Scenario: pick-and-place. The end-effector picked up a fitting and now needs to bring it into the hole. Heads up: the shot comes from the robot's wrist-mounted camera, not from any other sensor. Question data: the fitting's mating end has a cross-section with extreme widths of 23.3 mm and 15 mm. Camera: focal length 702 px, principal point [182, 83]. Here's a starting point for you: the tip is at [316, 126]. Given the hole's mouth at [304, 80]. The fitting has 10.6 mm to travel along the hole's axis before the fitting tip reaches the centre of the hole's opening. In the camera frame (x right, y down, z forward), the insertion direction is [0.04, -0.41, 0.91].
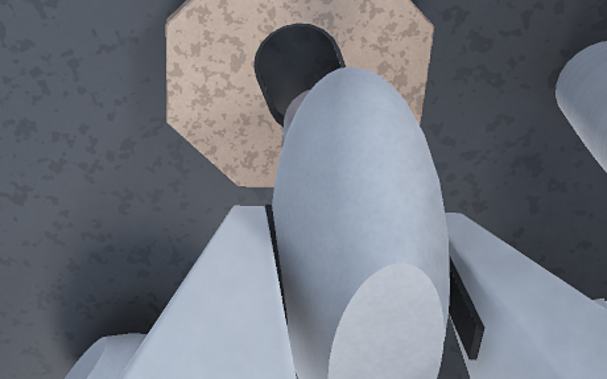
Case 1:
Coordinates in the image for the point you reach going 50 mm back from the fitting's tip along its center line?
[363, 291]
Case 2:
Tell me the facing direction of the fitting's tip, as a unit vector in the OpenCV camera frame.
[0.04, -0.41, 0.91]
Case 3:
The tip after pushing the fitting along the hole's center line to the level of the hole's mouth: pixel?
[309, 104]
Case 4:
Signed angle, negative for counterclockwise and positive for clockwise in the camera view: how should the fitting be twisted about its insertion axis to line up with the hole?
-24°
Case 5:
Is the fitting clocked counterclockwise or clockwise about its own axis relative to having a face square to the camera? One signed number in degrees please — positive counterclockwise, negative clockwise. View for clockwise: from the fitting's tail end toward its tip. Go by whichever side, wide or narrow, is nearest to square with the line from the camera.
-19
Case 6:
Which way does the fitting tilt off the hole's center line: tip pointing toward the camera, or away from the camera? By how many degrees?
0 degrees
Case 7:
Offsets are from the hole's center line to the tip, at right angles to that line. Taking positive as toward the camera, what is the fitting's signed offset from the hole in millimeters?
-5.8 mm
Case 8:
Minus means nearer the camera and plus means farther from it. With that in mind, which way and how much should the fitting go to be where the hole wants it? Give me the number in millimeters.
-5.8 mm
